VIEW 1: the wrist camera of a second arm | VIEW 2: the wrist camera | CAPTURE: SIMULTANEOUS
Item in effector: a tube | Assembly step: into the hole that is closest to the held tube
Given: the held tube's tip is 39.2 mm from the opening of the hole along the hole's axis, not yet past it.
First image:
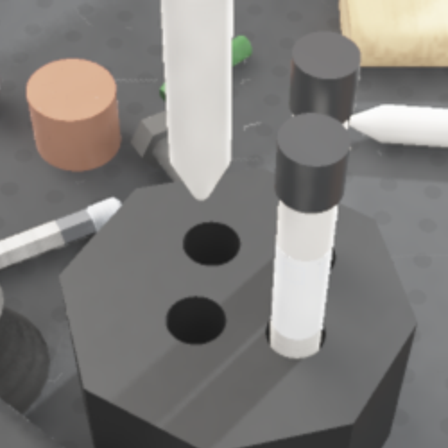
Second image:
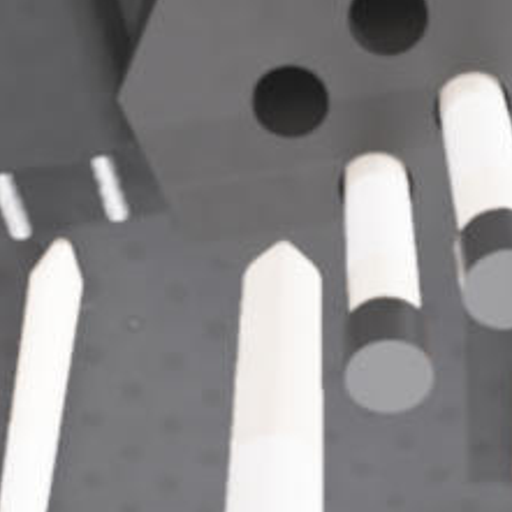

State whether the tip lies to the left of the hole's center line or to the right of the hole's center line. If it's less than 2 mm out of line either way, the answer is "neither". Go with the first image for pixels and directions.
neither
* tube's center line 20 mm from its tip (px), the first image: (198, 104)
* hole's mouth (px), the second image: (290, 102)
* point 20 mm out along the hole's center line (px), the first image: (193, 255)
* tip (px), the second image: (283, 250)
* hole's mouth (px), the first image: (196, 320)
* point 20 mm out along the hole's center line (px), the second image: (288, 162)
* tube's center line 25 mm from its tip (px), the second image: (279, 356)
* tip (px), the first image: (201, 194)
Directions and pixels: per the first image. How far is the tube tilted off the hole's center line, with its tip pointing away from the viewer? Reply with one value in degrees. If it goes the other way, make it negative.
0
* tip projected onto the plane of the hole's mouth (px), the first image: (204, 331)
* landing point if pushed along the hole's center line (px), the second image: (287, 121)
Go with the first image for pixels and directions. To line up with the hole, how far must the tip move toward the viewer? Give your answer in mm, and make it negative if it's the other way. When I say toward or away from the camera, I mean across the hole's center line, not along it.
-2.9
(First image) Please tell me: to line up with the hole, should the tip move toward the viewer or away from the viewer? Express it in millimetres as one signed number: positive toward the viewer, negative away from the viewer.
-2.9
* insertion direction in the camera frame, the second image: [-0.02, -0.62, 0.79]
